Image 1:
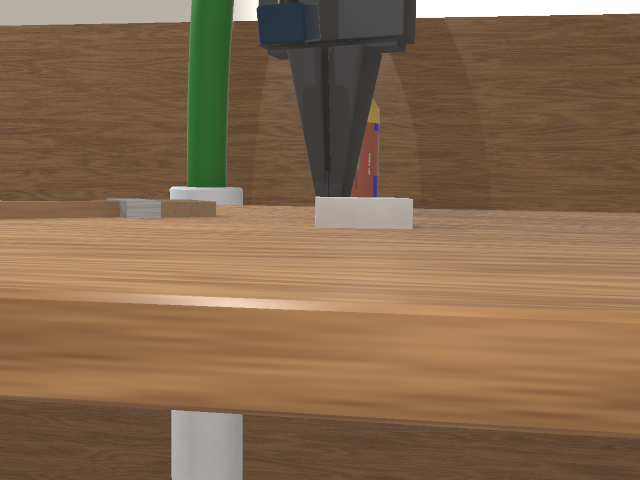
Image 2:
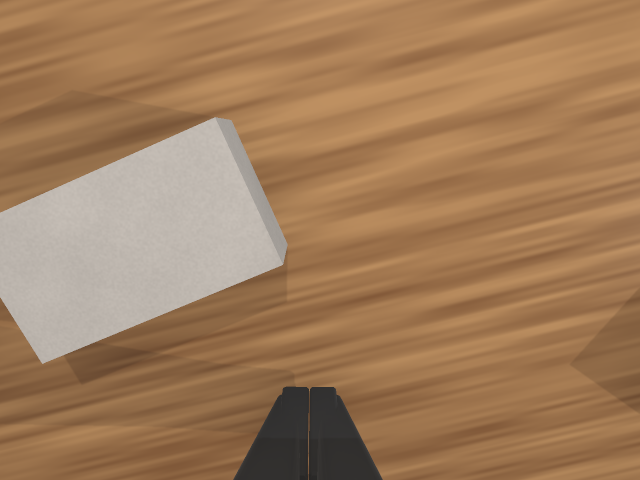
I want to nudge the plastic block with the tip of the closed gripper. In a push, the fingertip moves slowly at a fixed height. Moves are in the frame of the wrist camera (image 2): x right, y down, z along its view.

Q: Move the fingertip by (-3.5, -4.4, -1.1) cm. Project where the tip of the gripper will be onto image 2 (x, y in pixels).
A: (170, 263)

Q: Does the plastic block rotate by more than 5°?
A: No
